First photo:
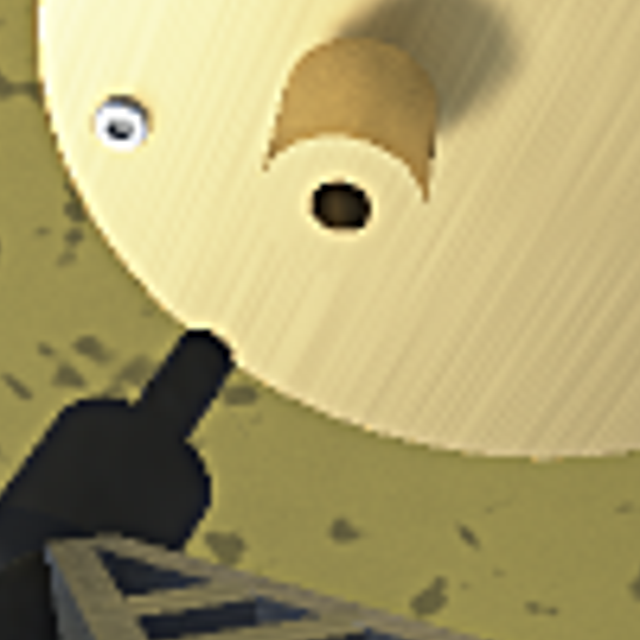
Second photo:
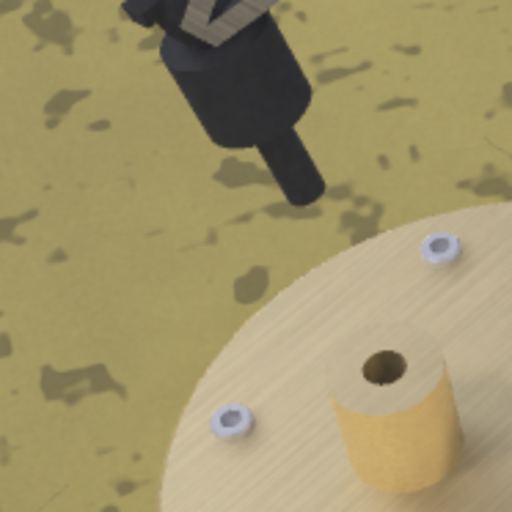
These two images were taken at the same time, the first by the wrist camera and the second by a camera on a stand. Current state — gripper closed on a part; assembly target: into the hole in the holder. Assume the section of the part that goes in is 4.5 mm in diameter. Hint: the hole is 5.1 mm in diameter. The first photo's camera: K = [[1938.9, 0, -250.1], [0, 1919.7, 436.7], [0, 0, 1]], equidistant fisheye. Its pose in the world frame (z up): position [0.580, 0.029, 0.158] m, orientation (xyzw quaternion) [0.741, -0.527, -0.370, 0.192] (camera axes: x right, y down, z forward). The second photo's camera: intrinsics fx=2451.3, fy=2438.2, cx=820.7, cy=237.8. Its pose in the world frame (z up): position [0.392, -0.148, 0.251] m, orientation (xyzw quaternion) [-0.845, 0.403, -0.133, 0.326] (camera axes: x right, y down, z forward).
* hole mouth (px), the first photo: (340, 207)
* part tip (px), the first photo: (207, 352)
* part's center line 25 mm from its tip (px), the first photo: (43, 593)
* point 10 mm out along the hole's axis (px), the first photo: (325, 283)
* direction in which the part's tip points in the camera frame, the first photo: [0.55, -0.63, 0.54]
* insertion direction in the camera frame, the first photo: [0.35, -0.67, 0.65]
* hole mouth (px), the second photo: (384, 367)
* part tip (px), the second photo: (307, 192)
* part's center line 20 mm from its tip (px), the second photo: (229, 58)
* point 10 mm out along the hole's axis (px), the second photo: (369, 312)
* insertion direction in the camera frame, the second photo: [0.04, 0.66, 0.75]
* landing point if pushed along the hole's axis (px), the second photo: (347, 330)
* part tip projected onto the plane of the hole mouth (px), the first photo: (259, 161)
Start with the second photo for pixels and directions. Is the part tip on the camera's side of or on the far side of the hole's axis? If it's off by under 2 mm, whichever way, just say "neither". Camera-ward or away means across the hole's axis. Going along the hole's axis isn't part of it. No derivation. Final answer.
far side
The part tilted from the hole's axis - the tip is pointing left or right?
right
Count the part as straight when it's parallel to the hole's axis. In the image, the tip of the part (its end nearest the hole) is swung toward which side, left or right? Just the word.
right
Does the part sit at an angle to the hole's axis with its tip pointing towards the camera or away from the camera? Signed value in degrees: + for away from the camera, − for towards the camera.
-8
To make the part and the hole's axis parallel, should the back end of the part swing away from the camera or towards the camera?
towards
